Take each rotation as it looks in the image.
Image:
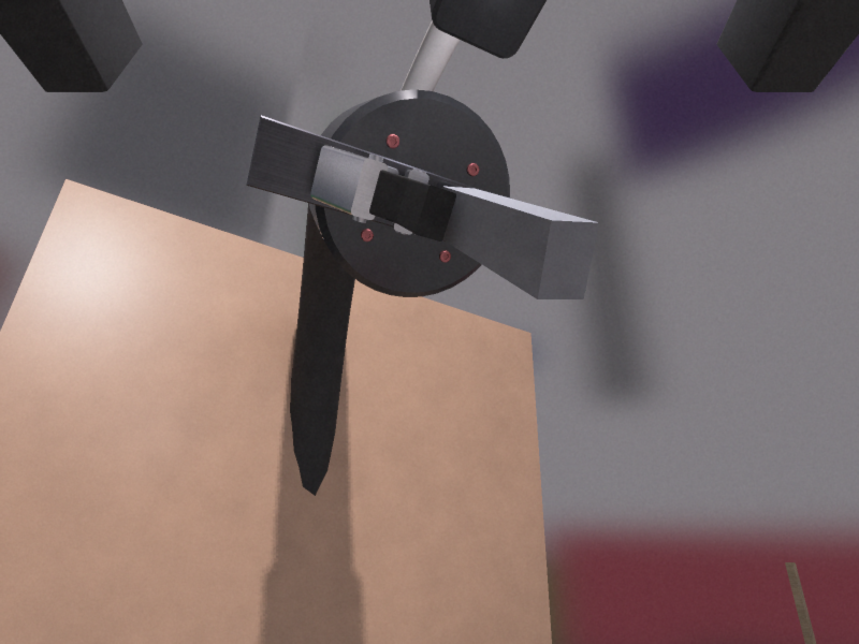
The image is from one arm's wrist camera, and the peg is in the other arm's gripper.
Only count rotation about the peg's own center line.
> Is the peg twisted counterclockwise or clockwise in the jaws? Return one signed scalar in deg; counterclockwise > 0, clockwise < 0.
13
